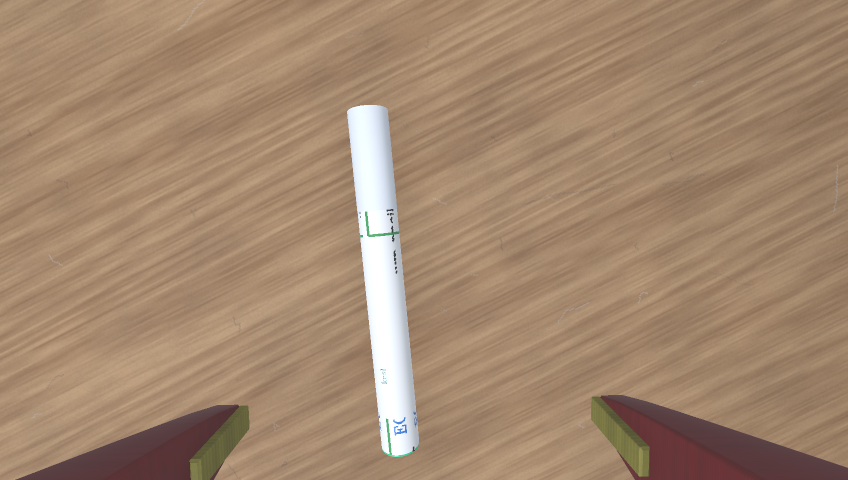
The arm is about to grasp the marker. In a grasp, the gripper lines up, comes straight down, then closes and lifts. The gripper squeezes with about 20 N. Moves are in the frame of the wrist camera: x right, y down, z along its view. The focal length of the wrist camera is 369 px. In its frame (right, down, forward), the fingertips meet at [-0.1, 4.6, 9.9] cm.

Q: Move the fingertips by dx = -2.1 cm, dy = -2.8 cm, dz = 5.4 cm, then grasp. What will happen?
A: It's held firmly, and lifts cleanly.

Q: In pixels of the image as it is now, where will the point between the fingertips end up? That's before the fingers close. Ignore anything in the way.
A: [372, 282]

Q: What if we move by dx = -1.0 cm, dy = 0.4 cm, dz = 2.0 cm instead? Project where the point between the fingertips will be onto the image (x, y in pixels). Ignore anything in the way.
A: [390, 396]

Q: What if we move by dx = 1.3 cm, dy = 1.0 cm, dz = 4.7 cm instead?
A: [456, 382]
